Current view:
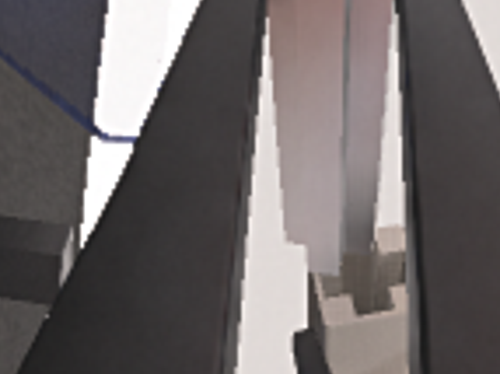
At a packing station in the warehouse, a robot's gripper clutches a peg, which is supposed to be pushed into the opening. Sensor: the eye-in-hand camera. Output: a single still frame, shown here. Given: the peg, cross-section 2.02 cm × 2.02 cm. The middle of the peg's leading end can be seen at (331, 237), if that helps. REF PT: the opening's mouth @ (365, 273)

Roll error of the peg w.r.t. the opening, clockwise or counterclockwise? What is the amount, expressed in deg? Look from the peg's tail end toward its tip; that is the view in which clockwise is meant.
22° clockwise
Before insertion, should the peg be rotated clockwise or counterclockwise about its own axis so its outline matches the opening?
Counterclockwise
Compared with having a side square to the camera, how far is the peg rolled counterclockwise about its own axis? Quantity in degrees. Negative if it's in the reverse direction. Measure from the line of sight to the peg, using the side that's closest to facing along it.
-10
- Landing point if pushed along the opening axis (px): (329, 276)
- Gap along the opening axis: 20 mm
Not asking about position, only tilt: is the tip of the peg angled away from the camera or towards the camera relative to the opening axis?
Away
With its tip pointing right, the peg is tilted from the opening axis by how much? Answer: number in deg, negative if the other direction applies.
1
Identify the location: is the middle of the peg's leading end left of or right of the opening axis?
Left
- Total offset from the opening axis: 9 mm
